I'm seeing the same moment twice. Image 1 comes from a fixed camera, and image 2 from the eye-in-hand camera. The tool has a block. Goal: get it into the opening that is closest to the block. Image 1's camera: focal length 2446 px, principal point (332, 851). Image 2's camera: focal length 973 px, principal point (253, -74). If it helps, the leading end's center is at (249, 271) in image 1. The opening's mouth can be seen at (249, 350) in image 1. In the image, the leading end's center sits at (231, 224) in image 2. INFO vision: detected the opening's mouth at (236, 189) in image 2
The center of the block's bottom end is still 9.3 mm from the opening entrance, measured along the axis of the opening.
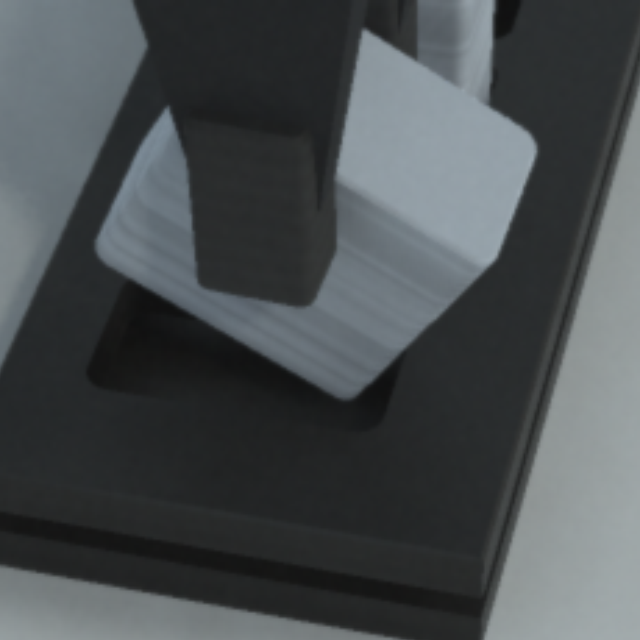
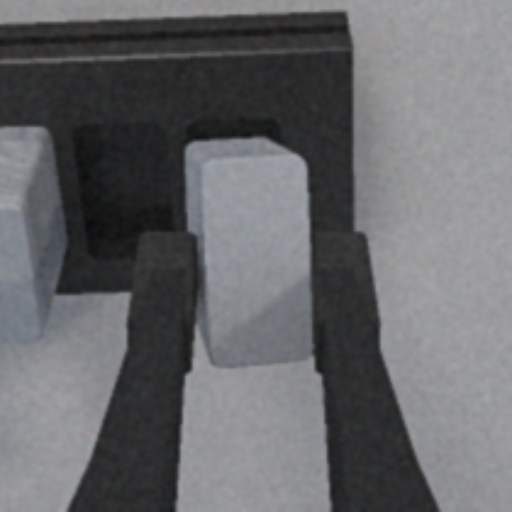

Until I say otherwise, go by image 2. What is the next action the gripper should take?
Tilt the block's tail end 8° left and 30° to the far side, pivoting on its leading end. Twist it 2° counterclockwise, as seen from its tail end. Shift the block 0.6 mm right. Then slide it straight in.
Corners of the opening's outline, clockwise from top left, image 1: (128, 270), (417, 317), (377, 436), (79, 385)
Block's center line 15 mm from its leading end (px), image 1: (316, 191)
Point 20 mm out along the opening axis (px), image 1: (238, 182)
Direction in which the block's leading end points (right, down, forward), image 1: [-0.41, 0.25, 0.88]
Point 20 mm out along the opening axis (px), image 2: (234, 272)
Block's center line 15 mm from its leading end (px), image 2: (245, 242)
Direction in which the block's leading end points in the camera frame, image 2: [-0.16, 0.12, 0.98]
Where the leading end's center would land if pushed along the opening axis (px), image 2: (232, 188)
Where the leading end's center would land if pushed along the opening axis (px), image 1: (254, 347)
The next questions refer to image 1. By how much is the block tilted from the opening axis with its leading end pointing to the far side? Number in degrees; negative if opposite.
+20
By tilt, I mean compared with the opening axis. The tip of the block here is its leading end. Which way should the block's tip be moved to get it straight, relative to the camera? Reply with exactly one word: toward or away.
toward
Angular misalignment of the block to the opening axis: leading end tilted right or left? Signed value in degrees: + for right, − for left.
-24
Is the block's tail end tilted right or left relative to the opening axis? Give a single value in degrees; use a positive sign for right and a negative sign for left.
+24
